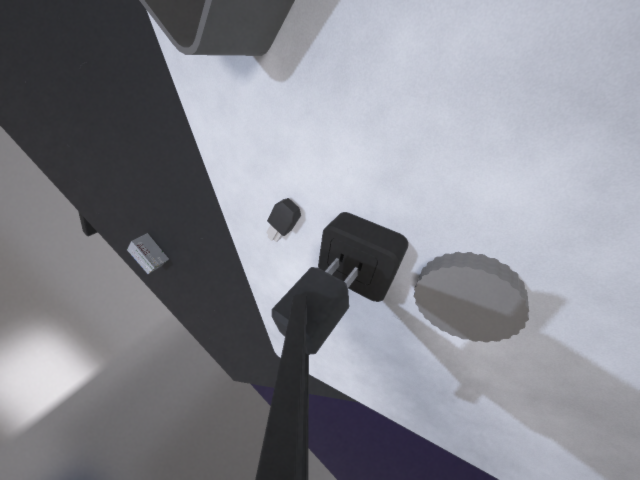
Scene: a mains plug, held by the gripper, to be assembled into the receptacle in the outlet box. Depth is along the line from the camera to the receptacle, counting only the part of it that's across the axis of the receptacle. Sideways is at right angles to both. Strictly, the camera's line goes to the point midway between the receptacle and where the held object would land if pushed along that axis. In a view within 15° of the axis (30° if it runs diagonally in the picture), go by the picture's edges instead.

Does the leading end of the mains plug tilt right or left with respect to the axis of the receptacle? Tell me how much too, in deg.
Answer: Right, 2°
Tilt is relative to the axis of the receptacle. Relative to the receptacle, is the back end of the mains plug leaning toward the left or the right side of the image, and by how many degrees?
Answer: Toward the left side, 2 degrees
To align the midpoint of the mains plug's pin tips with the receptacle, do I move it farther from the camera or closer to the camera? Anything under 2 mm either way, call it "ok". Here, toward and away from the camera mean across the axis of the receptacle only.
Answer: Farther
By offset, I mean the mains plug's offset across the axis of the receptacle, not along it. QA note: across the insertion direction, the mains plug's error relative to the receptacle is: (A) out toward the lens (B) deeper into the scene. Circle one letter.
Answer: A
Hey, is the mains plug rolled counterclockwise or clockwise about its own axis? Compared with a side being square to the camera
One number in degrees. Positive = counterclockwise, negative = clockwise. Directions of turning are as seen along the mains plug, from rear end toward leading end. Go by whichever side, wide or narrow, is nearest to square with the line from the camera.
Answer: 25
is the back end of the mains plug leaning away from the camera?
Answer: yes
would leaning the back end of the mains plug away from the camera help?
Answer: no
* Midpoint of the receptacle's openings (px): [350, 262]
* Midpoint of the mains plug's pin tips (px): [347, 266]
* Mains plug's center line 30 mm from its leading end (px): [315, 304]
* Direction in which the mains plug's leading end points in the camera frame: [0.60, -0.61, 0.51]
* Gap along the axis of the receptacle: 8.2 mm
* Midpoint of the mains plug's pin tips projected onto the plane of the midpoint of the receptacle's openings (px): [353, 258]
